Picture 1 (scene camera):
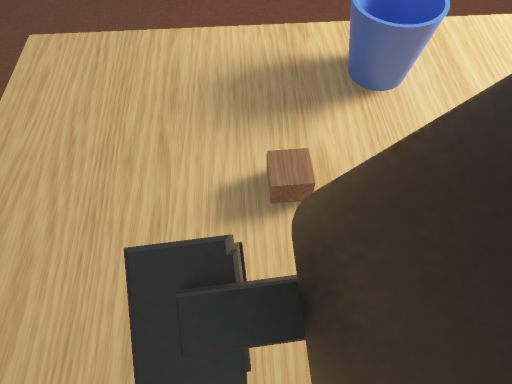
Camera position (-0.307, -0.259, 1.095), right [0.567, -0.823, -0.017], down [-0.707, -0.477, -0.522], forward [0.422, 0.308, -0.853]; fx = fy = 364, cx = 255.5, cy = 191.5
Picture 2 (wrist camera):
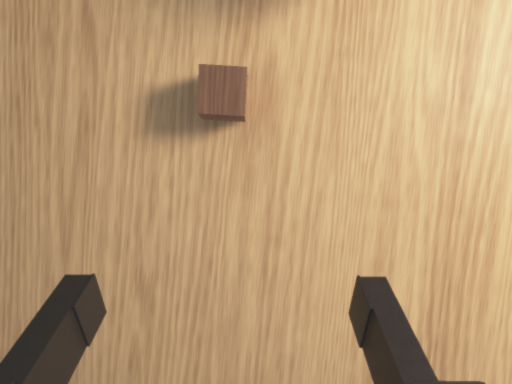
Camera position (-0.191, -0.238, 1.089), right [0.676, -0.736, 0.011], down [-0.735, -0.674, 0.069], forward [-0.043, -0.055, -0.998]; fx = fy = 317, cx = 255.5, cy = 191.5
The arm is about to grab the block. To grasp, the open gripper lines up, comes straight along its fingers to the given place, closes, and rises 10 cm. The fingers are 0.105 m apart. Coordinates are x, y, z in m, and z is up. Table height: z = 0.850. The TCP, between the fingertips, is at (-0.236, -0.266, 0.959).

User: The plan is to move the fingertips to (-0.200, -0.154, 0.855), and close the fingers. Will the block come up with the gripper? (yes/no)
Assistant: no

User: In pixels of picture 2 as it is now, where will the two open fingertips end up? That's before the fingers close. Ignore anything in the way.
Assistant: (84, 98) and (230, 100)
